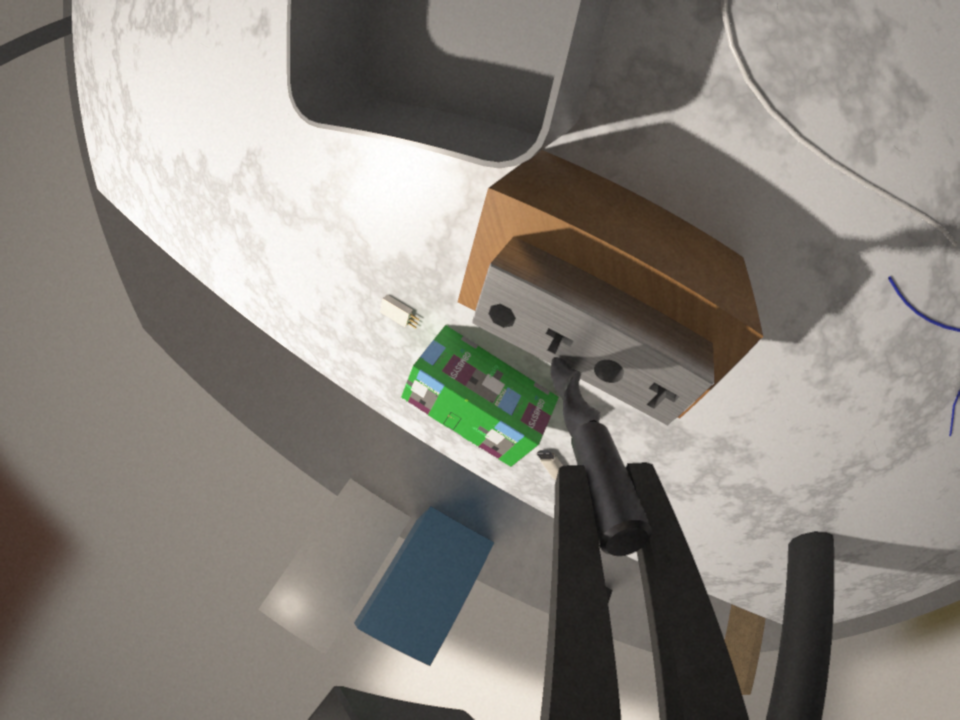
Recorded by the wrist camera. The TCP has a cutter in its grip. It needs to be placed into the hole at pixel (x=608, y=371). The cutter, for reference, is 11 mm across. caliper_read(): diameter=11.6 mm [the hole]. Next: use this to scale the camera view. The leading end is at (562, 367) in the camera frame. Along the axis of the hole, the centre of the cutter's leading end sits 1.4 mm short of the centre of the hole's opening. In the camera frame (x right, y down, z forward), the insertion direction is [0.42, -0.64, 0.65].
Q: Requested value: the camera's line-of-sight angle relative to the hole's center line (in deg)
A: 44°
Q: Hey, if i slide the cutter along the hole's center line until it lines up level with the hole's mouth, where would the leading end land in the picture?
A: (563, 364)
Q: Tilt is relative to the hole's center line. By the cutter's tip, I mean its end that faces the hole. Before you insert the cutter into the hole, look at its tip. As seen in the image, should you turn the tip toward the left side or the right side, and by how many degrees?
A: The right side, 20 degrees
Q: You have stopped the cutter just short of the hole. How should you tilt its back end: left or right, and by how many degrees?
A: Left, 20°
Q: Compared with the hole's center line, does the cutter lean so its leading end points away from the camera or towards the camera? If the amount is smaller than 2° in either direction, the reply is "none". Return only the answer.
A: away
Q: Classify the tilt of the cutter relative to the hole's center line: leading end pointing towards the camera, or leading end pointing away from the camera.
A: away
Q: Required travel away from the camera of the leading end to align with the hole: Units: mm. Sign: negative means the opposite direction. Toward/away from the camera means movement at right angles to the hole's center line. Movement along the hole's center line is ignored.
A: -4.4
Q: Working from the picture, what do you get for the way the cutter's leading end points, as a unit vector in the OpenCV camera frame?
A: [0.04, -0.38, 0.93]
